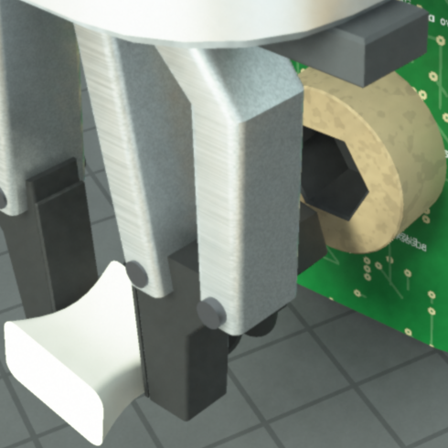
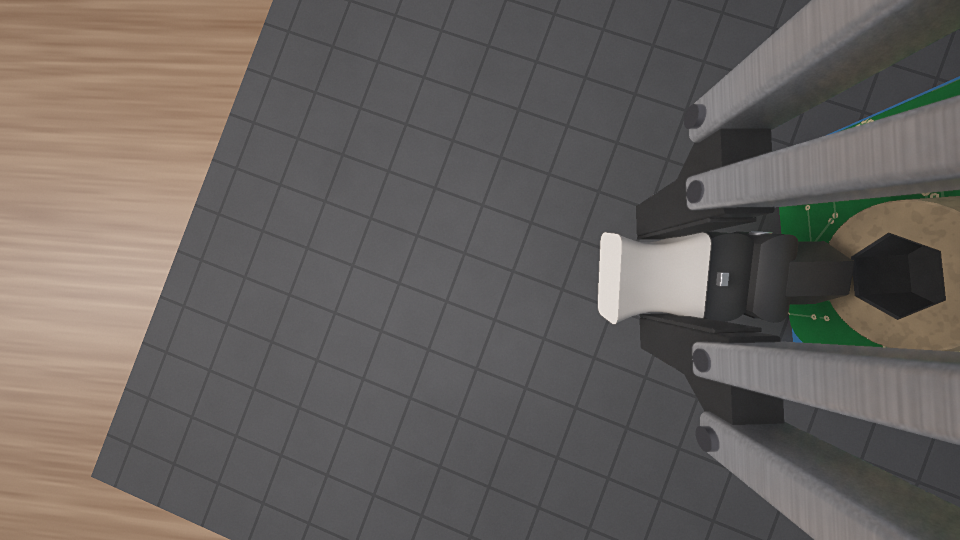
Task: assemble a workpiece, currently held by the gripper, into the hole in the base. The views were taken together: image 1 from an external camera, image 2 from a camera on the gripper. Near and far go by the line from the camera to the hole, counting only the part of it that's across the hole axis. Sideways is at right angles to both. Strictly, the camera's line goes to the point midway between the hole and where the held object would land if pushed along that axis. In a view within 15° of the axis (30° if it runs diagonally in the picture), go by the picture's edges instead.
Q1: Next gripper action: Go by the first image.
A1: Tilt the workpiece's tail end 5° down in the image, pivoting on its tip. Twist it 11° counterclockwise, as seen from its tail end. Shift the workpiece 5.1 mm up in the image and 7.8 mm toward the camera. Then guide it straight in.

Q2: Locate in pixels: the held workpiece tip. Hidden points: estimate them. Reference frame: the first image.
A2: [295, 229]

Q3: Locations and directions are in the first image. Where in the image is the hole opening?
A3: [324, 173]

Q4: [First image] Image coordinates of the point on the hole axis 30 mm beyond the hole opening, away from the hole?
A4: [222, 252]

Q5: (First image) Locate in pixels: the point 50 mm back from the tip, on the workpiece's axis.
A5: [100, 353]

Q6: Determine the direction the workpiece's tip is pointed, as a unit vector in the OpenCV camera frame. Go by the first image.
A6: [0.61, -0.46, 0.64]

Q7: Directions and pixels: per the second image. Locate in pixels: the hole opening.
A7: [893, 276]

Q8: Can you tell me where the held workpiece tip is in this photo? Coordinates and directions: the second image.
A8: [822, 273]

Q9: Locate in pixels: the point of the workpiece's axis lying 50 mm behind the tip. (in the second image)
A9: [645, 276]

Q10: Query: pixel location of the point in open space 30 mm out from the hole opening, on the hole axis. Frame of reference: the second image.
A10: [767, 283]

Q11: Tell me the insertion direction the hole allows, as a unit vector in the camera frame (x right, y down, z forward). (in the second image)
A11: [1.00, -0.06, -0.05]

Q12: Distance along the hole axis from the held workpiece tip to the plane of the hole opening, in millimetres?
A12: 8.2 mm

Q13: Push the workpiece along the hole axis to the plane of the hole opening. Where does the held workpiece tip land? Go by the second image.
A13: [853, 271]

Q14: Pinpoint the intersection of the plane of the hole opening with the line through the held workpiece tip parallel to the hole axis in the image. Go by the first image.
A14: [321, 208]

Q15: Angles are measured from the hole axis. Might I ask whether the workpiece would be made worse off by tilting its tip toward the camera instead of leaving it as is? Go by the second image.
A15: No

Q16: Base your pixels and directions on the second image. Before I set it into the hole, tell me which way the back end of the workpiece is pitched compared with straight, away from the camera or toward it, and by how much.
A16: Toward the camera by 5°

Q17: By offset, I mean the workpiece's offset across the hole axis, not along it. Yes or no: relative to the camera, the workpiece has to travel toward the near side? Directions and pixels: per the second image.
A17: Yes

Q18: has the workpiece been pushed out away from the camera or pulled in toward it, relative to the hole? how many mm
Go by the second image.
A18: pushed out away from the camera, 9.1 mm
